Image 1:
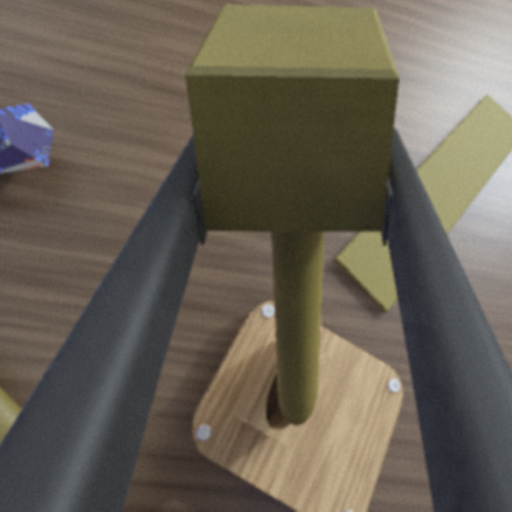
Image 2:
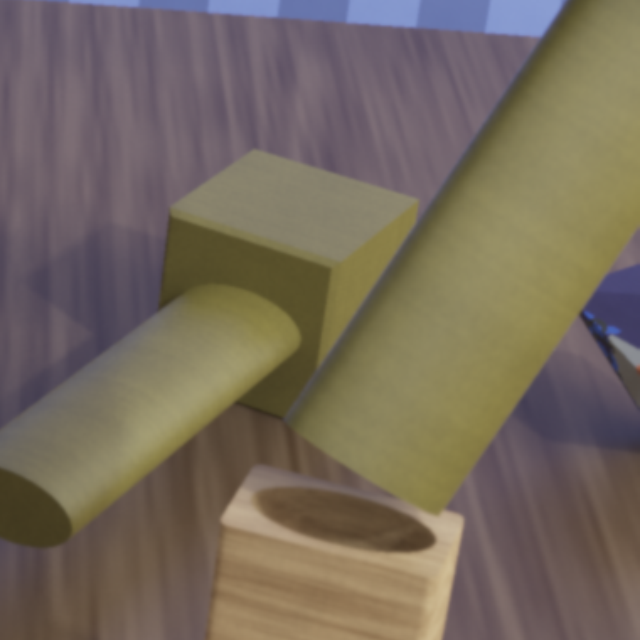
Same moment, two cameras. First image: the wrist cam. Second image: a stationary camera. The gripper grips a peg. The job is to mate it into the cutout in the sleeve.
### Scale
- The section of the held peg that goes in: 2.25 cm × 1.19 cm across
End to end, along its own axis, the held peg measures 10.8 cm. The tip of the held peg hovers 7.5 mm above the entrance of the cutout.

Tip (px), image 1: (298, 384)
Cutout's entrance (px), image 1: (291, 388)
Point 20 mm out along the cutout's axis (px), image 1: (306, 388)
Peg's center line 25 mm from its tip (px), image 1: (298, 329)
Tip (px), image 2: (361, 468)
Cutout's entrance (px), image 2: (343, 519)
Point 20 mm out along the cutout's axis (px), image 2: (366, 372)
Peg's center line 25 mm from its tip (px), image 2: (482, 291)
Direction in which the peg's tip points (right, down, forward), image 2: [-0.53, 0.83, 0.18]
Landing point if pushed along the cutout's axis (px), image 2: (353, 521)
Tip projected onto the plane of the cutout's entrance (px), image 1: (293, 384)
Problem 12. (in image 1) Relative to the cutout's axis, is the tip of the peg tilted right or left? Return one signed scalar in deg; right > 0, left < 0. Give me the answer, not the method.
12
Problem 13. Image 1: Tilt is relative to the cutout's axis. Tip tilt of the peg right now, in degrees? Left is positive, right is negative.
-12°
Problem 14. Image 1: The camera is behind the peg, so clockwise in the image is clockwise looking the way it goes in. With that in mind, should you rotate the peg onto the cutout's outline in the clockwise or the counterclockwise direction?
Rotate it in the clockwise direction.
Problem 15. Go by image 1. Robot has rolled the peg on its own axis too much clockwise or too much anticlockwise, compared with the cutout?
anticlockwise
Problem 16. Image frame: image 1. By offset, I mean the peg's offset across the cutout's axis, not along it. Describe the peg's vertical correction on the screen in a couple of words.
Move it down
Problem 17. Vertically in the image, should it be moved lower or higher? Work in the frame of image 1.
Lower
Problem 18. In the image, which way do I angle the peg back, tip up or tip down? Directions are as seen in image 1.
Tip up
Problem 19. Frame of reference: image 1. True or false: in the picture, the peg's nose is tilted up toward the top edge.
False
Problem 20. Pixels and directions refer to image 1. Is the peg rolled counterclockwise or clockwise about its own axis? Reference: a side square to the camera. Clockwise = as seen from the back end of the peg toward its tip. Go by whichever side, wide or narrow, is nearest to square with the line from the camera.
Clockwise
